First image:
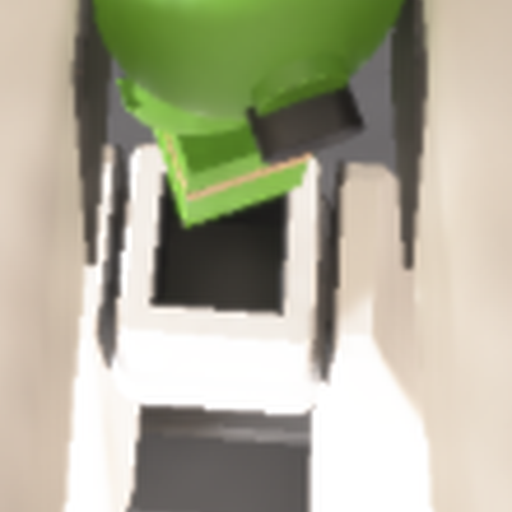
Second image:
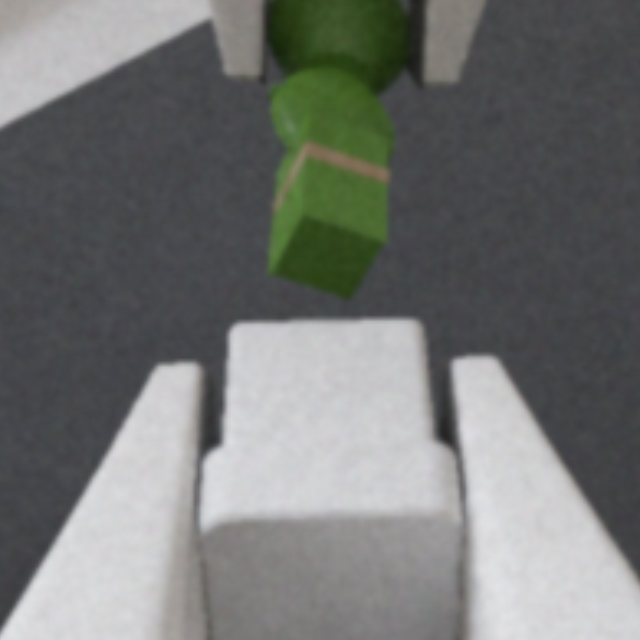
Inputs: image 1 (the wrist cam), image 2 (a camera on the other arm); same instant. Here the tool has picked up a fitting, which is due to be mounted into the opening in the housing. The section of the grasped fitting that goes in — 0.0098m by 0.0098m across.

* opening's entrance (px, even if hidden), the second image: x=328, y=388
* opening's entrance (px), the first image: x=221, y=242
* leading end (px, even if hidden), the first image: x=223, y=149
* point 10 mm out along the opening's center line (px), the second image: x=326, y=317
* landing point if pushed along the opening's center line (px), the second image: x=330, y=404
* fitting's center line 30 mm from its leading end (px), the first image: x=239, y=43
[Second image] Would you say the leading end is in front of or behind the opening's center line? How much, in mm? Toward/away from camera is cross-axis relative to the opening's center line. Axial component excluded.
behind, 2 mm
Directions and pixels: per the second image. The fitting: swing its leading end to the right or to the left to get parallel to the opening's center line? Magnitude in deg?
right, 3°
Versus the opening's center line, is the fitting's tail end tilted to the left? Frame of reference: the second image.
no
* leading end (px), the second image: x=326, y=258
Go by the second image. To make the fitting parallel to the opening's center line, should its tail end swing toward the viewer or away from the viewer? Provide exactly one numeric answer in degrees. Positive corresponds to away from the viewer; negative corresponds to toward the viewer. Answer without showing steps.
3
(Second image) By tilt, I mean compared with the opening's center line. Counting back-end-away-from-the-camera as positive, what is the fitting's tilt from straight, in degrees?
-3 degrees
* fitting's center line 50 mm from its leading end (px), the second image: x=340, y=12
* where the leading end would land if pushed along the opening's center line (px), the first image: x=225, y=218
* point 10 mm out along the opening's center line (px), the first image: x=220, y=214
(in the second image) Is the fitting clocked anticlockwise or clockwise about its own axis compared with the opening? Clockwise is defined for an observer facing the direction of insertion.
anticlockwise
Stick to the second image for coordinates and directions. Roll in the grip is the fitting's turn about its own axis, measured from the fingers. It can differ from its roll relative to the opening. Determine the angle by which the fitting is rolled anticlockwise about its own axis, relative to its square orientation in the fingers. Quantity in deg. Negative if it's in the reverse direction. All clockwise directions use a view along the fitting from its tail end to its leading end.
20
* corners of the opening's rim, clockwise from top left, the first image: x=165, y=176, x=287, y=185, x=280, y=311, x=153, y=301
